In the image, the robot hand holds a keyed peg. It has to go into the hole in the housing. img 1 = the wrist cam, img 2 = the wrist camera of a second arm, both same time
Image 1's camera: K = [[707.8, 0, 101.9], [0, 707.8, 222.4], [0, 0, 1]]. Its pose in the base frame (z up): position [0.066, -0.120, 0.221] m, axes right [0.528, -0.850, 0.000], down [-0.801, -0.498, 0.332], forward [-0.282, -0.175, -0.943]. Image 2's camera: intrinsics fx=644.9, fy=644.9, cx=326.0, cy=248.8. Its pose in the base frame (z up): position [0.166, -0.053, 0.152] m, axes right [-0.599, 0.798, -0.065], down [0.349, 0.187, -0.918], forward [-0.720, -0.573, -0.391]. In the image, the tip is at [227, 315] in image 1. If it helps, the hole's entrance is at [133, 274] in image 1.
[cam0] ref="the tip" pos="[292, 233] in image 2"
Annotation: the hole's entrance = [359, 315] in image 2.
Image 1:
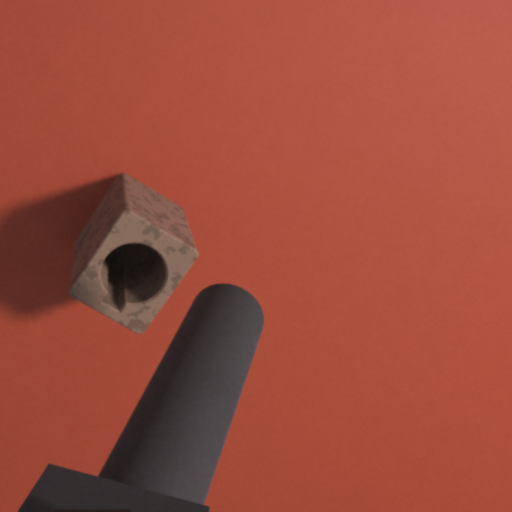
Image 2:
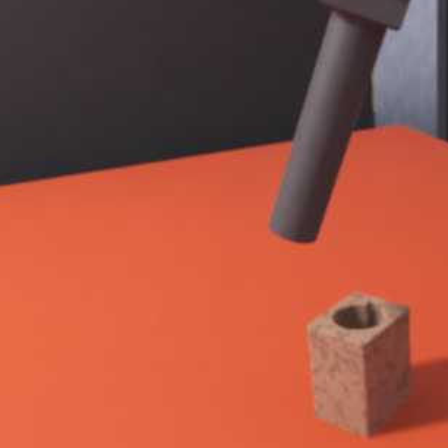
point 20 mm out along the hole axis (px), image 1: [136, 306]
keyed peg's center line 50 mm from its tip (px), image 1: [166, 454]
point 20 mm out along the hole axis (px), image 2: [356, 264]
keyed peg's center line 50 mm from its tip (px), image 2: [339, 85]
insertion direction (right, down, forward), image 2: [0.06, 0.92, 0.39]
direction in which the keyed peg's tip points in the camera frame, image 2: [-0.30, 0.89, 0.35]
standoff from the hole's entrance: 3.4 cm
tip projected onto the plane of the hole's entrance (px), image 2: [300, 322]
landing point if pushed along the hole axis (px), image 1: [207, 259]
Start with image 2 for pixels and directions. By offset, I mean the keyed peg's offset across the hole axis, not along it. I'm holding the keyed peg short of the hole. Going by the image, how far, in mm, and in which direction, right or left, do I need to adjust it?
21 mm, right
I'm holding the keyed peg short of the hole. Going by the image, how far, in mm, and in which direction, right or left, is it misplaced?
21 mm, left
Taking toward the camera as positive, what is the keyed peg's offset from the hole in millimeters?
2 mm
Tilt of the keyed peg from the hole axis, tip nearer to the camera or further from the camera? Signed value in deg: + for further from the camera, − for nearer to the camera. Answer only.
-0.8
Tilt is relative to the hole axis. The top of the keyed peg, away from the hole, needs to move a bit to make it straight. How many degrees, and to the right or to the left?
21.4° to the left
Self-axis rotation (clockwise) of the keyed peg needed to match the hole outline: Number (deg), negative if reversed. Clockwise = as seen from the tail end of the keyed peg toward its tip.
+31.8
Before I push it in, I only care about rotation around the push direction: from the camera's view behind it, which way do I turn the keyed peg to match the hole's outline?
Clockwise
